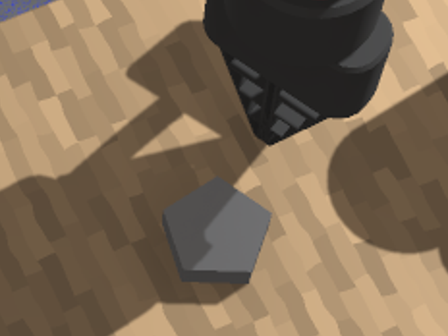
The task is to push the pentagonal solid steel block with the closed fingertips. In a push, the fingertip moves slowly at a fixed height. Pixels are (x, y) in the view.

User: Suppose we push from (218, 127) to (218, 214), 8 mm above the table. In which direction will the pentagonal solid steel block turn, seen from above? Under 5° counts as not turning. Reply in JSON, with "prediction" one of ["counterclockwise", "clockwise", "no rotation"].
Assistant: {"prediction": "no rotation"}
